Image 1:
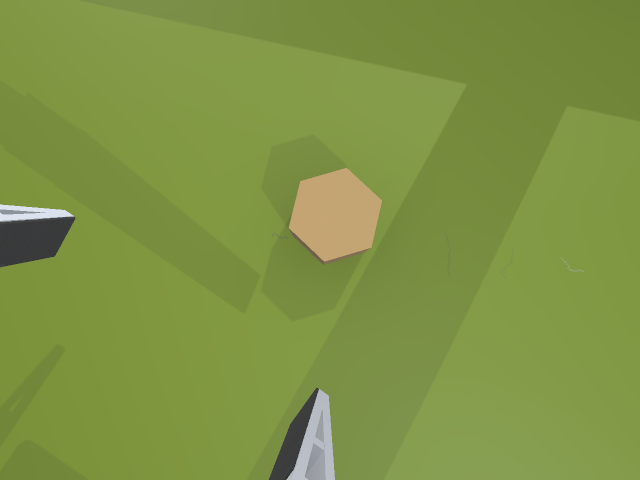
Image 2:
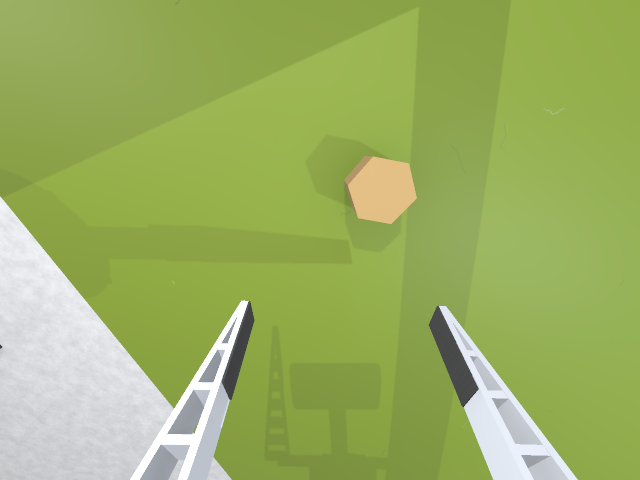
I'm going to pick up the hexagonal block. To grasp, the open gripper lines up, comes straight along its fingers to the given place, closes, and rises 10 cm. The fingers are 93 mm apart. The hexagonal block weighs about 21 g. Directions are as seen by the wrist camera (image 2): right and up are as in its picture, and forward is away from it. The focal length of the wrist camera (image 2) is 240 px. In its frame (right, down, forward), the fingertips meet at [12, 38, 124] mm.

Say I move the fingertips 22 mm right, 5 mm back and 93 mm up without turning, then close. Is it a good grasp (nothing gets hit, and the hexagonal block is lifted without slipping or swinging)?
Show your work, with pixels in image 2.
Open fingertips: [293, 127] and [480, 131]
Their height above the table: 21 mm
Way in: clear.
Between the pads: nothing. They close 3 mm to the side of it.
Answer: No.
